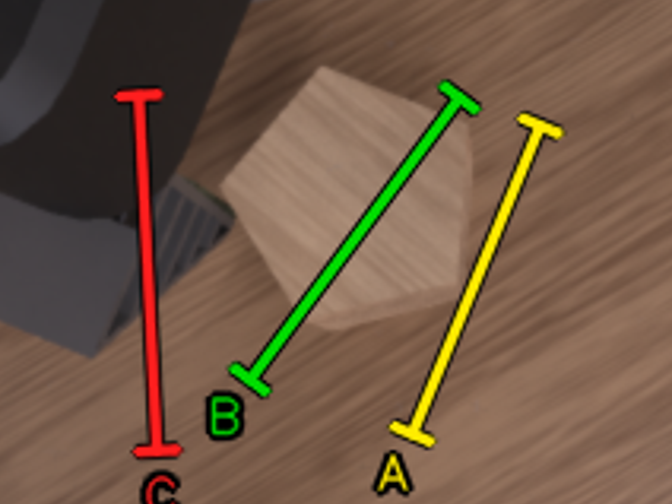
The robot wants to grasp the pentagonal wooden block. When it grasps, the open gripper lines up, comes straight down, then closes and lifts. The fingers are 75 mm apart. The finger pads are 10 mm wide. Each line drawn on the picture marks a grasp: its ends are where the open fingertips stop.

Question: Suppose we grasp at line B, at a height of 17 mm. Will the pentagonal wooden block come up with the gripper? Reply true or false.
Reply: true
